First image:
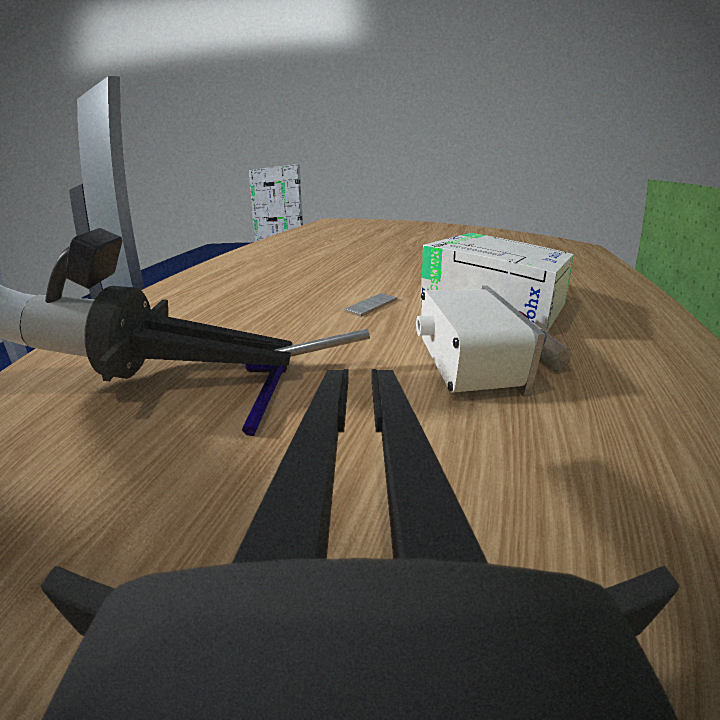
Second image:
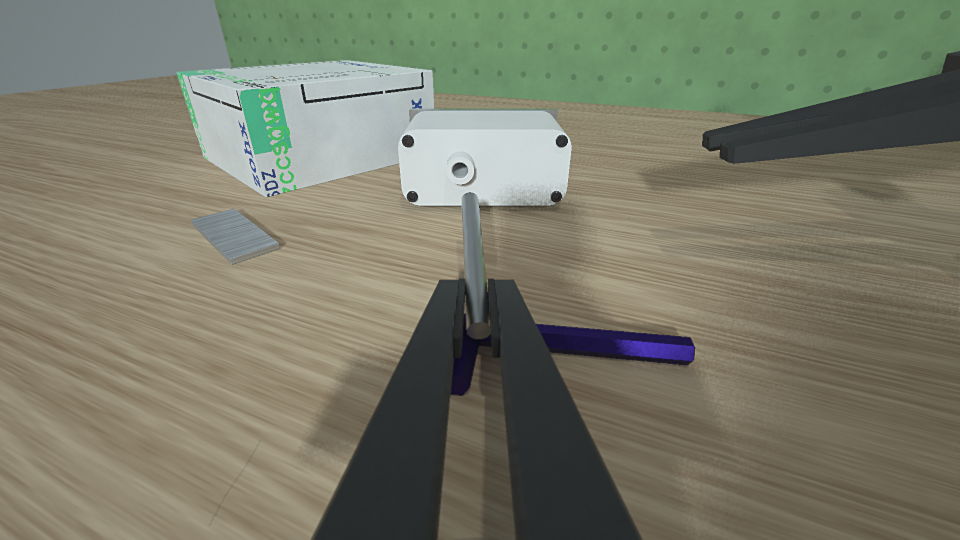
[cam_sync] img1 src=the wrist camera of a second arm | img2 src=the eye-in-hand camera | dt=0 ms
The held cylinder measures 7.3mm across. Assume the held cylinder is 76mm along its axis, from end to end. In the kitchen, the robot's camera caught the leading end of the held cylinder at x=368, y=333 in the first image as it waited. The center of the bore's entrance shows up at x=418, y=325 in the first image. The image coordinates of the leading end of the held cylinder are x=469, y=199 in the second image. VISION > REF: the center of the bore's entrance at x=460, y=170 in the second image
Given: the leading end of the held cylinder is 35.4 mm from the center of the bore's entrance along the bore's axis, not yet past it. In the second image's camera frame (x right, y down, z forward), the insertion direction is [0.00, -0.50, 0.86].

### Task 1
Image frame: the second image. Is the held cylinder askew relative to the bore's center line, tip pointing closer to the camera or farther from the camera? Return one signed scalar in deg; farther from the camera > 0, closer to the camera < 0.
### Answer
-9
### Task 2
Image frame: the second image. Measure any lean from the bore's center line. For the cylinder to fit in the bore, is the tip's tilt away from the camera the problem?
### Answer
No
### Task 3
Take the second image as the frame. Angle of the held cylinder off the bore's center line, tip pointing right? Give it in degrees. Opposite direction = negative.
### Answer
-4
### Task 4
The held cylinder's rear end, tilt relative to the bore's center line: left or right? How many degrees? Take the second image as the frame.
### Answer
4° right
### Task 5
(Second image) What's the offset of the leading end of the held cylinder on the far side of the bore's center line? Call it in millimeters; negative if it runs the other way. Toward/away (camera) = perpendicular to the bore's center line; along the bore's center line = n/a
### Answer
+1.0
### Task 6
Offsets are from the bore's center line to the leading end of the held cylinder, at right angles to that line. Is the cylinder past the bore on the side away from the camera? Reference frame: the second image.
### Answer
Yes
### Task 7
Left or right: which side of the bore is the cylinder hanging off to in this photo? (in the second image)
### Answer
right
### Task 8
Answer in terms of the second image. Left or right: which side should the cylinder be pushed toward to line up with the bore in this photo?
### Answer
left
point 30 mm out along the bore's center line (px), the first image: x=375, y=327
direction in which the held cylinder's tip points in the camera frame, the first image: [0.98, -0.22, 0.02]
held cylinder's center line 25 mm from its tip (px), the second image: x=472, y=232
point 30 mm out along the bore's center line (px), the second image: x=457, y=192
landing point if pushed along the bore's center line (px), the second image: x=470, y=173
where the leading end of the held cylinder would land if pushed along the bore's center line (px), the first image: x=420, y=331
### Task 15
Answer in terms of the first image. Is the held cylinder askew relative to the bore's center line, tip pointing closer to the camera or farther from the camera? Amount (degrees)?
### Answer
1° closer
